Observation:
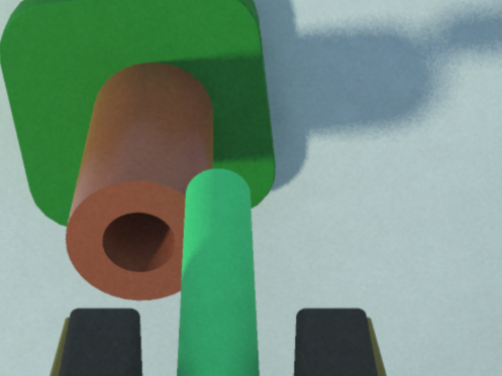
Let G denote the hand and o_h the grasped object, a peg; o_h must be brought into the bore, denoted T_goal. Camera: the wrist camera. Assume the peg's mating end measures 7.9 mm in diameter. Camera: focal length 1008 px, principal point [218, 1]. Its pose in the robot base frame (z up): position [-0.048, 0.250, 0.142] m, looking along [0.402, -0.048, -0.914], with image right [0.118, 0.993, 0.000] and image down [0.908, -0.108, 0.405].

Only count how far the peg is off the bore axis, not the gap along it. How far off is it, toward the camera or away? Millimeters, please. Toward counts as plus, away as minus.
+8.2 mm
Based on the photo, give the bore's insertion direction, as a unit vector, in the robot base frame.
[0.00, 0.00, -1.00]
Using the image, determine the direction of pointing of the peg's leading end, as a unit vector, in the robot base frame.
[0.00, 0.00, -1.00]
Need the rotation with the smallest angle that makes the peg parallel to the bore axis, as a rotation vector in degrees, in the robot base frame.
[0, 0, 0]
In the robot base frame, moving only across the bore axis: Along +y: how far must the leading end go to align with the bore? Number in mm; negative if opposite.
-10.8
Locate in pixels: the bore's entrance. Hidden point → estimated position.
[138, 242]
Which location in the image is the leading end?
[218, 193]
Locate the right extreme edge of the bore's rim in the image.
[175, 244]
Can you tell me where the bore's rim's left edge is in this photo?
[102, 240]
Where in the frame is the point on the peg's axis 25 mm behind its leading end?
[218, 337]
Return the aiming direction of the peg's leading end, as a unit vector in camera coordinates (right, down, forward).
[0.00, -0.41, 0.91]
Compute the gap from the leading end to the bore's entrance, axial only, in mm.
0.2 mm
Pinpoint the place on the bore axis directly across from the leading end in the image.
[138, 243]
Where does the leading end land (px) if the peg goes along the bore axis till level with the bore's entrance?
[218, 192]
